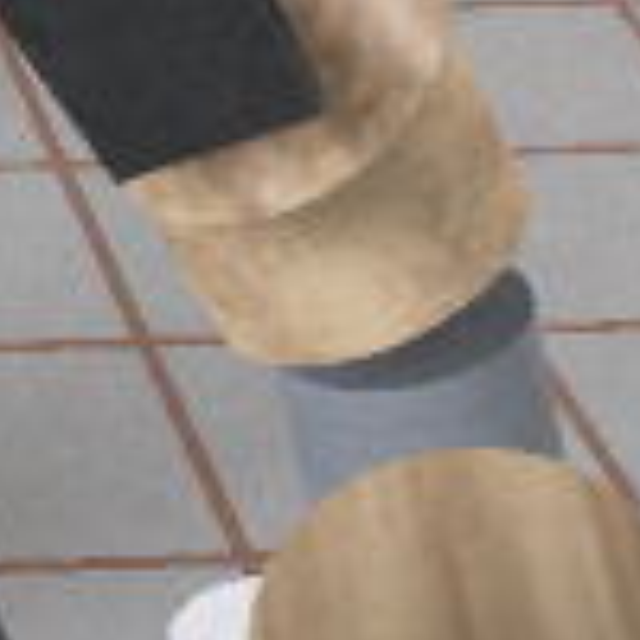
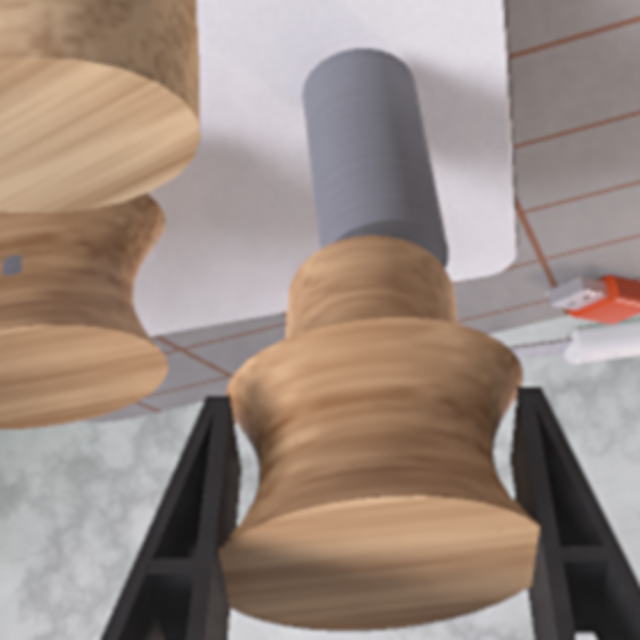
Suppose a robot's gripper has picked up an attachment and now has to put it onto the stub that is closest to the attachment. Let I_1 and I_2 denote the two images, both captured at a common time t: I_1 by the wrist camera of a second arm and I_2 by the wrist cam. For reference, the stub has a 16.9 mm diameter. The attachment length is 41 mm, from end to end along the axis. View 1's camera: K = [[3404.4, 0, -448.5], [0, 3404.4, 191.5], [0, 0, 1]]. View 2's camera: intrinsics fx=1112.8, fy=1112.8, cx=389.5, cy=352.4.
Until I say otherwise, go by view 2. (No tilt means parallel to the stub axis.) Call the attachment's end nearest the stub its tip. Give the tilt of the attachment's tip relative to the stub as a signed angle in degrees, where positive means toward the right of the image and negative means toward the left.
+4°

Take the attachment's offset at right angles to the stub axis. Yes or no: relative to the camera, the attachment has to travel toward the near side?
No

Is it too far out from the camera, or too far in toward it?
Too far in toward the camera, 1.0 mm.

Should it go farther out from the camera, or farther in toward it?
Farther out from the camera, 1.0 mm.

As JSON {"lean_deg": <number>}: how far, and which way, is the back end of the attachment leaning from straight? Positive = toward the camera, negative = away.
{"lean_deg": 12}

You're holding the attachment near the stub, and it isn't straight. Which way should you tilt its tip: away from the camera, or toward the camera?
toward

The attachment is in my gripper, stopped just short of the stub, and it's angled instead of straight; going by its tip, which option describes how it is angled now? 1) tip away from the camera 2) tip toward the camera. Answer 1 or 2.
1

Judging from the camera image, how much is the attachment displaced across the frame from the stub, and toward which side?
2.6 mm toward the left
